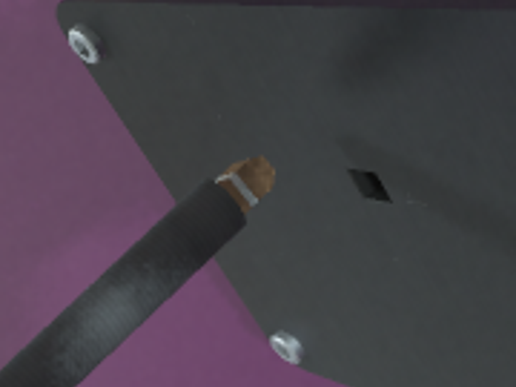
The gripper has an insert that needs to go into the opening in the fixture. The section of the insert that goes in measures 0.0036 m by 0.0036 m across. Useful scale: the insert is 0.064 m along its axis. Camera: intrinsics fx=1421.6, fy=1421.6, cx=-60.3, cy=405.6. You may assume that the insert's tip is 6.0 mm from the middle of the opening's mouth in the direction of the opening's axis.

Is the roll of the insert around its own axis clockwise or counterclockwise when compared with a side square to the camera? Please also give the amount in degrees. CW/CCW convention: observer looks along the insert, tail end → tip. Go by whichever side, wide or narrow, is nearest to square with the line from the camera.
Hard to tell from this view: somewhere between 24° clockwise and 12° counterclockwise. A closer look or another angle would help.
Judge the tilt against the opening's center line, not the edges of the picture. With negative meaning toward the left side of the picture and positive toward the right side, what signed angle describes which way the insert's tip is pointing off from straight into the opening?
+2°
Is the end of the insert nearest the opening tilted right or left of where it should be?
right
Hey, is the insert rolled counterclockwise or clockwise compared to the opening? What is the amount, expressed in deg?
Hard to tell from this view: somewhere between 13° counterclockwise and 49° counterclockwise. I'd look again from closer, or from another side.
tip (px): (264, 164)
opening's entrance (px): (369, 187)
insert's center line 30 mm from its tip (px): (44, 372)
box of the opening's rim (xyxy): [347, 169, 392, 204]
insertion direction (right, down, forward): [0.70, -0.70, 0.13]
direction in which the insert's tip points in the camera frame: [0.72, -0.67, 0.16]
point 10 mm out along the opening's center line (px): (301, 257)
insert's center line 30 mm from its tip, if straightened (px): (49, 379)
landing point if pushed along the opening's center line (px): (305, 123)
